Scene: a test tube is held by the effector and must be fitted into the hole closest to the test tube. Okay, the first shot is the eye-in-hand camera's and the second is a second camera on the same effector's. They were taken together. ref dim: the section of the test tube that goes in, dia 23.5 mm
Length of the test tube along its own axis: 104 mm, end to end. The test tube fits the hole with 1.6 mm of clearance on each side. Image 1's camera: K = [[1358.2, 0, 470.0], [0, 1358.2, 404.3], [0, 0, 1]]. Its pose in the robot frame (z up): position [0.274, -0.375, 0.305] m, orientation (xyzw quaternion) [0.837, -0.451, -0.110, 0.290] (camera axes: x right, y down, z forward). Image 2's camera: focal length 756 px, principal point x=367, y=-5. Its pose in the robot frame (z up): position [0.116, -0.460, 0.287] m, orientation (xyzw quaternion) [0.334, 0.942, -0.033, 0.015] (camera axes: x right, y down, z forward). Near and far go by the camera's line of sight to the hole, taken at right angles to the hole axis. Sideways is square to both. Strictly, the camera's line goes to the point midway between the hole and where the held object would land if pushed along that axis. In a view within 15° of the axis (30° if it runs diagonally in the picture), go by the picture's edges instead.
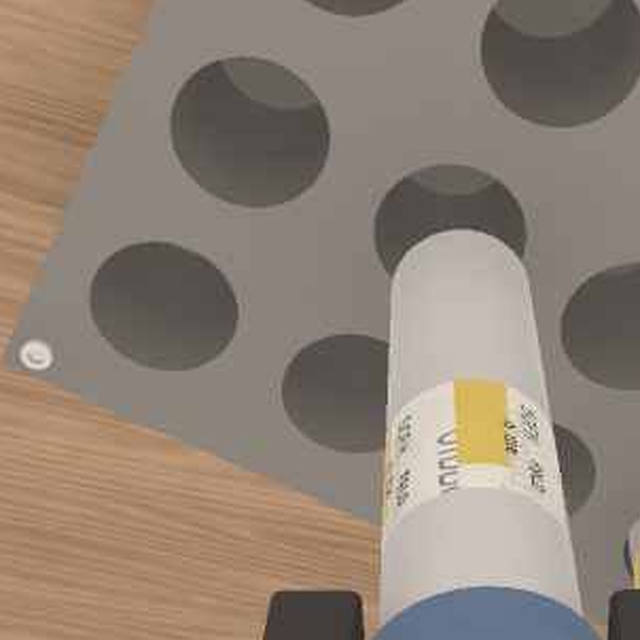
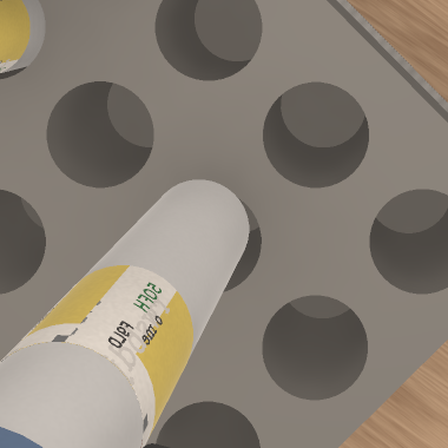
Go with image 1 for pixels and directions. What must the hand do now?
Tilt the test tube's rear end 2° to the left and 3° away from the viewer, pivoting on its tip. Shift the test tube 2 mm to the left and 6 mm toward the viewer. Then guide it straight in.

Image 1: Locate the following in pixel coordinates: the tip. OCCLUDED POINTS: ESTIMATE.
x=460, y=290

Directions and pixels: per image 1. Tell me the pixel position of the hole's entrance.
x=450, y=235

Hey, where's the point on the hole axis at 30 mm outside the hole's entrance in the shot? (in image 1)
x=446, y=321

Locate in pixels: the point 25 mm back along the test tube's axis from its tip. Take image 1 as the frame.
x=464, y=361

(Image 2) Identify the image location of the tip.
x=201, y=226

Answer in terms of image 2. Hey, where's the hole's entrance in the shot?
x=208, y=241

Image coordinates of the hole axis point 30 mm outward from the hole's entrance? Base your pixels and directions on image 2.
x=180, y=290

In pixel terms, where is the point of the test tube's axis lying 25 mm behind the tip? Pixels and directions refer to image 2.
x=170, y=269

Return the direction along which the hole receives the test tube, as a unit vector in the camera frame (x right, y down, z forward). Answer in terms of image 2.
[-0.02, -0.02, 1.00]

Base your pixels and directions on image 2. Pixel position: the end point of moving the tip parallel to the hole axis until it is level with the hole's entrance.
x=207, y=215

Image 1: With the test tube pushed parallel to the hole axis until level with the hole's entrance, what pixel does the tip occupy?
x=460, y=267

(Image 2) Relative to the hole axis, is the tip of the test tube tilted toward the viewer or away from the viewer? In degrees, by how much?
toward, 3°

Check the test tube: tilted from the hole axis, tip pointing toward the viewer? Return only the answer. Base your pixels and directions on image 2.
yes
